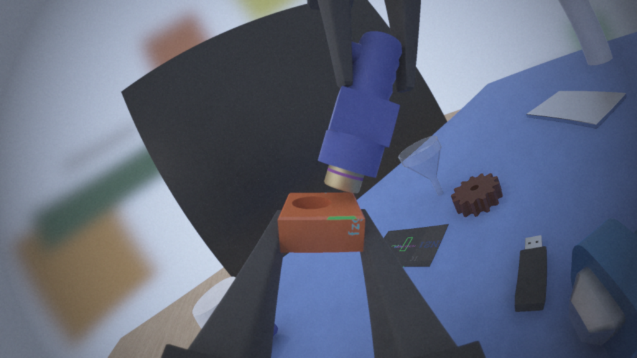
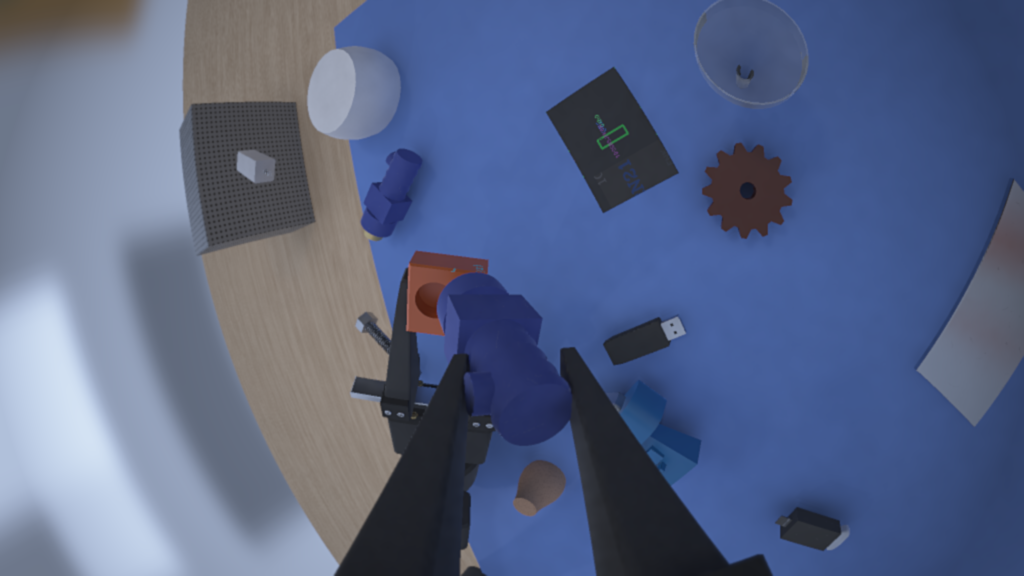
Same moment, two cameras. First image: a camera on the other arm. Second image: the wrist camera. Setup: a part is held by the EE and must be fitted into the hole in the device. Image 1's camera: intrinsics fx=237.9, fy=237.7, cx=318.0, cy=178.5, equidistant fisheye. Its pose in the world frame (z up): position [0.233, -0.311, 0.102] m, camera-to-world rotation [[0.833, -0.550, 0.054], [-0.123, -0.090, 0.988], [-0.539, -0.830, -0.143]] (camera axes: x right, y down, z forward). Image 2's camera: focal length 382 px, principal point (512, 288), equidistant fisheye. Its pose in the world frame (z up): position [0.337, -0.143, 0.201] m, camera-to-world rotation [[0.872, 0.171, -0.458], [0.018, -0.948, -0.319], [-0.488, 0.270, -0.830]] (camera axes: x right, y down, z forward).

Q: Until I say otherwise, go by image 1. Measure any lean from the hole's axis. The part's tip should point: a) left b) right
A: b

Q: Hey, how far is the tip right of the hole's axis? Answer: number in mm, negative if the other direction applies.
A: 14

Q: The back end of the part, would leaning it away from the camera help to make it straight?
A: No

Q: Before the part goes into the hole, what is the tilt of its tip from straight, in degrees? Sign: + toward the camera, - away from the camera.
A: +6°

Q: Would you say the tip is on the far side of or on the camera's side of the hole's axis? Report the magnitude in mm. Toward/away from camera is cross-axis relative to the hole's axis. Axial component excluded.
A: far side, 7 mm
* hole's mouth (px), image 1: (311, 202)
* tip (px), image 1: (341, 187)
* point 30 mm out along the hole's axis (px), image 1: (310, 137)
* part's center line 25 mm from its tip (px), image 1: (355, 138)
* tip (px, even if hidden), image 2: (467, 296)
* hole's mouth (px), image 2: (434, 300)
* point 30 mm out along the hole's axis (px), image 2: (423, 338)
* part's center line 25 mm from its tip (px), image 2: (482, 323)
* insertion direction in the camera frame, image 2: [-0.03, -0.44, 0.90]
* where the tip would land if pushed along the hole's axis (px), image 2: (468, 291)
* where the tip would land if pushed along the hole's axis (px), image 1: (341, 197)
